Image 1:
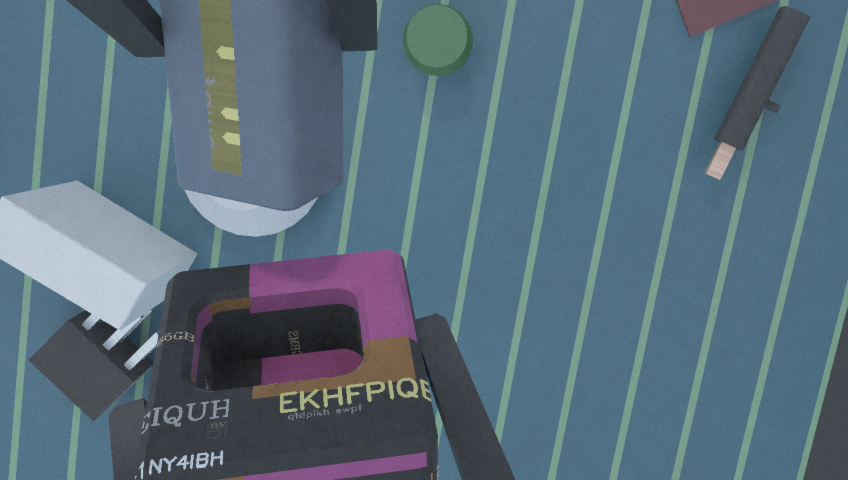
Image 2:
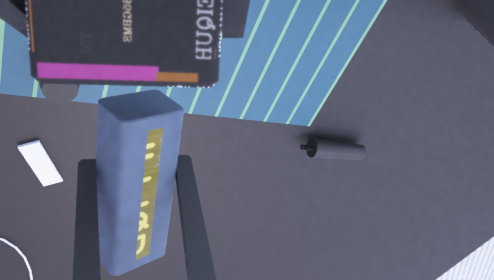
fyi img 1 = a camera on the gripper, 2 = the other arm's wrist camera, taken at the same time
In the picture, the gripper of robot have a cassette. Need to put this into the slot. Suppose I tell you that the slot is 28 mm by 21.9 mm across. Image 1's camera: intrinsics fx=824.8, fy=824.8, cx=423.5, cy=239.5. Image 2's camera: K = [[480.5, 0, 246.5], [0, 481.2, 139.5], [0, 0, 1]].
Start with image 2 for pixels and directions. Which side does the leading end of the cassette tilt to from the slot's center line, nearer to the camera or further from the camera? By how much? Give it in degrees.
13° nearer
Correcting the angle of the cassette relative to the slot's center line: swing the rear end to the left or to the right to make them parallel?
right
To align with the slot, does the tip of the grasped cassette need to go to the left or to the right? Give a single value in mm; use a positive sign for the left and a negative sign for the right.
1
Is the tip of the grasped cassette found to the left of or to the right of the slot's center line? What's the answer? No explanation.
right
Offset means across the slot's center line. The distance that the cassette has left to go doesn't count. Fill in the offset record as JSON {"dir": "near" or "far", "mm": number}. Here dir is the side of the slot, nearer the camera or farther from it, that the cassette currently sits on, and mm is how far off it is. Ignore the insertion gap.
{"dir": "far", "mm": 21}
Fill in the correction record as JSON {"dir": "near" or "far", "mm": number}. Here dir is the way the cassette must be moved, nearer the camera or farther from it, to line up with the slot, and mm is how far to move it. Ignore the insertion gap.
{"dir": "near", "mm": 21}
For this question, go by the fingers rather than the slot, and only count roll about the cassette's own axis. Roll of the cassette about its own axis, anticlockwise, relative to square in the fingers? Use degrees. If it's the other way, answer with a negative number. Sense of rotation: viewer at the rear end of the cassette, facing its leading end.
-26
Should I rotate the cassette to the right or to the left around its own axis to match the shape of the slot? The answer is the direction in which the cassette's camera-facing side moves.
left
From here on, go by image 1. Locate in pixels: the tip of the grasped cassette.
(262, 184)
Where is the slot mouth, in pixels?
(277, 330)
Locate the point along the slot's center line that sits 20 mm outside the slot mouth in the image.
(259, 235)
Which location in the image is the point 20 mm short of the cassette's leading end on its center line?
(256, 71)
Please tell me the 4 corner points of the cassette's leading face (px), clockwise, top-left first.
(175, 187), (238, 159), (346, 180), (290, 212)
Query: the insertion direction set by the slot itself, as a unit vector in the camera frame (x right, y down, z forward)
[0.03, 0.80, 0.60]
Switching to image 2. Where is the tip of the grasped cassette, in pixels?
(142, 103)
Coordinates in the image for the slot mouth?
(138, 68)
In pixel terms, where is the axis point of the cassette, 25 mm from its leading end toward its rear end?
(136, 165)
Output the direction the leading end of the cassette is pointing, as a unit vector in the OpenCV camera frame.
[0.18, -0.86, -0.47]
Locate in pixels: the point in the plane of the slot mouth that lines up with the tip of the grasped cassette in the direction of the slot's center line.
(141, 58)
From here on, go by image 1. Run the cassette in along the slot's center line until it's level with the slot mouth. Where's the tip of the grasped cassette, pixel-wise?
(274, 253)
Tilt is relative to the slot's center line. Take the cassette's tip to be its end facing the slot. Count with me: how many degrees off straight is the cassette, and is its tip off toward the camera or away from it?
12 degrees, toward the camera.
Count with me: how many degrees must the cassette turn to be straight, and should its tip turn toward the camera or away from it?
12 degrees, away from the camera.
